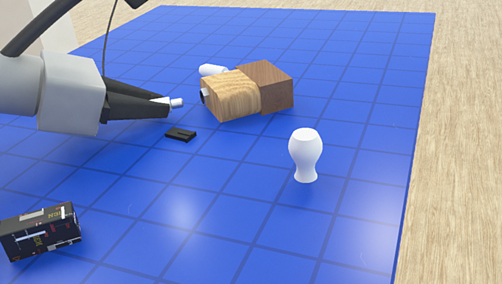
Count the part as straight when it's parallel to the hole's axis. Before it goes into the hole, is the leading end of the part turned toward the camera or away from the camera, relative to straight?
toward
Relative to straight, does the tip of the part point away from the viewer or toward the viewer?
toward
